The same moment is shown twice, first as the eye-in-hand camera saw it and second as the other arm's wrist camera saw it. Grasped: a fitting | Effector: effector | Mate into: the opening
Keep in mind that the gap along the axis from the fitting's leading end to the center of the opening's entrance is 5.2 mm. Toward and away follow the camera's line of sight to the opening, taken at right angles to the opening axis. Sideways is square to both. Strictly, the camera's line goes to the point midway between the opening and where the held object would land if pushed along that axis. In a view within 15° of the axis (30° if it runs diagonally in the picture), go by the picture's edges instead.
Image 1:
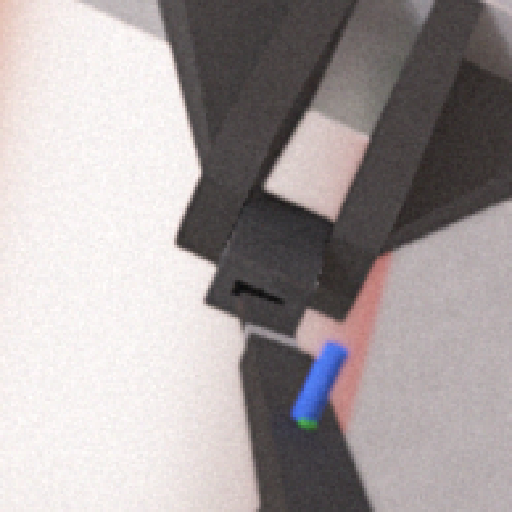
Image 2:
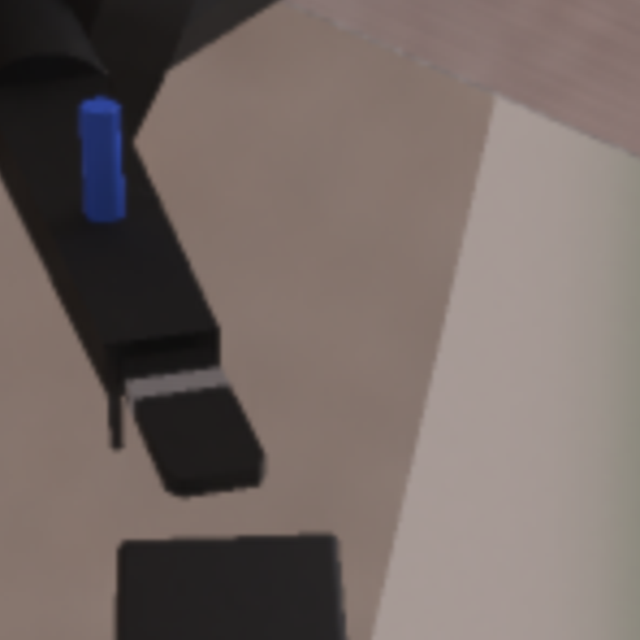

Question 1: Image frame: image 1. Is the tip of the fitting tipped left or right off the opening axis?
Left

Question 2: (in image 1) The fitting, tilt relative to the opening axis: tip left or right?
Left

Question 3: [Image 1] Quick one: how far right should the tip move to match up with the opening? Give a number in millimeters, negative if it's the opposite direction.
0

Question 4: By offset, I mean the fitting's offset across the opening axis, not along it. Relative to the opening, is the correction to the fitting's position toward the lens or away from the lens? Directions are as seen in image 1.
Away from the lens

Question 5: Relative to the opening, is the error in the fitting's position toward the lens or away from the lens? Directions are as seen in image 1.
Toward the lens

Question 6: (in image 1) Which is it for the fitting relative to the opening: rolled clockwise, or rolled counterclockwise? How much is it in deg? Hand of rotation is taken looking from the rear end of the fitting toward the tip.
0 degrees

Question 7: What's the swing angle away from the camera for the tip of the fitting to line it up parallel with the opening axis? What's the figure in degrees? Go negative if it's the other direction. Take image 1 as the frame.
2
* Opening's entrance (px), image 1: [258, 297]
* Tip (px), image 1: [260, 303]
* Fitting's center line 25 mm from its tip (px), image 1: [302, 459]
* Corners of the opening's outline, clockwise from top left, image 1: [236, 279], [285, 301], [279, 315], [230, 294]
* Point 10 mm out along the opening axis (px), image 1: [244, 336]
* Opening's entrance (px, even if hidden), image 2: [230, 589]
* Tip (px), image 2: [220, 483]
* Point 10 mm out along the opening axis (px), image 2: [226, 446]
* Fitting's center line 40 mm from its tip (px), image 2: [35, 93]
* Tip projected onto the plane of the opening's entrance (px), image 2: [221, 559]
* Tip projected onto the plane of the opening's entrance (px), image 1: [267, 284]
